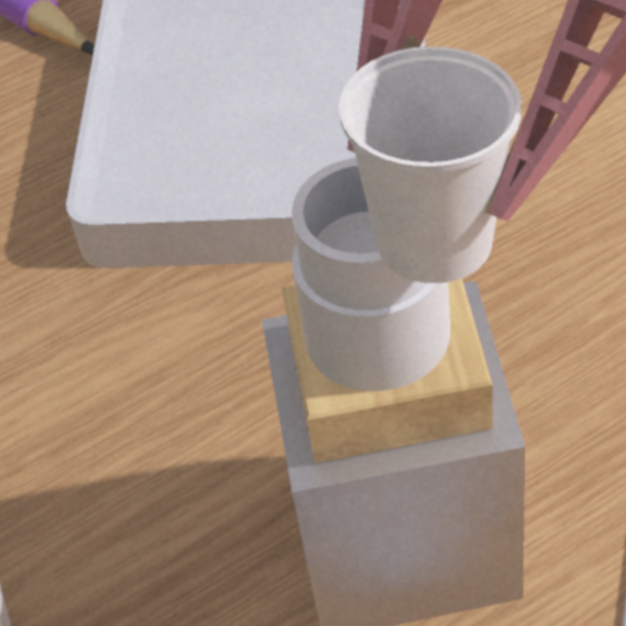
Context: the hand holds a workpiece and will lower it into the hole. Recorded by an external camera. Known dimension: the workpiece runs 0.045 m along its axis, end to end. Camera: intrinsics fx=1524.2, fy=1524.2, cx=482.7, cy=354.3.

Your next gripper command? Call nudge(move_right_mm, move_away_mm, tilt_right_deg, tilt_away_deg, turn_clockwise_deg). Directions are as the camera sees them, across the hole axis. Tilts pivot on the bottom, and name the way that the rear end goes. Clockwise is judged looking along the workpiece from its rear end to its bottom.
nudge(-17.2, 16.7, -1, -2, 0)
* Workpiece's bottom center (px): (434, 242)
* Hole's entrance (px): (363, 208)
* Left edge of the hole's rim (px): (303, 212)
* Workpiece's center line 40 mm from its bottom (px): (430, 119)
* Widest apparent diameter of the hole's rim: 122 px
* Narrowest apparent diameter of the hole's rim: 88 px
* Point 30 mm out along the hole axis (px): (354, 122)
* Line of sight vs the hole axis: 43.7°
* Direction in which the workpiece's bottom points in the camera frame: [0.00, 0.65, 0.76]
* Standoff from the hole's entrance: 3.3 mm
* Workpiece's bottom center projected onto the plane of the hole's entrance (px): (435, 250)
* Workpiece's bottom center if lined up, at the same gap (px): (362, 199)
